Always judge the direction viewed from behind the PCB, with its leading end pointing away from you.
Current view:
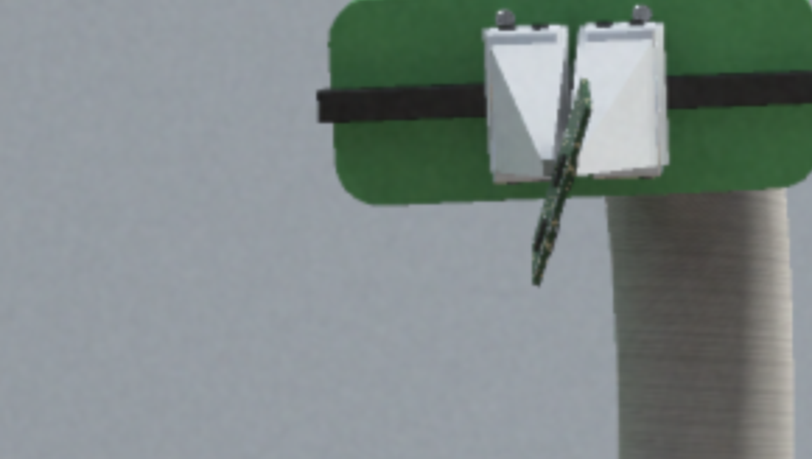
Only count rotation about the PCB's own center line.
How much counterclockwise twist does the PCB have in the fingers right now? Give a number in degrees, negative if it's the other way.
+19
